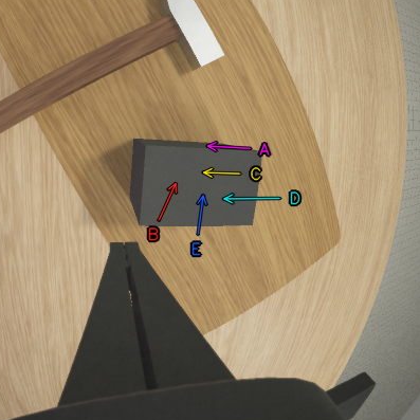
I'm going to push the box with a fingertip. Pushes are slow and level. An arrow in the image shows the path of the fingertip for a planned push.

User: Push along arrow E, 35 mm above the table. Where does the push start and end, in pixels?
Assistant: From (197, 234) to (203, 195)

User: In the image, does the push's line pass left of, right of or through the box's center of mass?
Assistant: Right of it

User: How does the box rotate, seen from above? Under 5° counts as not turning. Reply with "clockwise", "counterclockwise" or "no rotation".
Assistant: counterclockwise
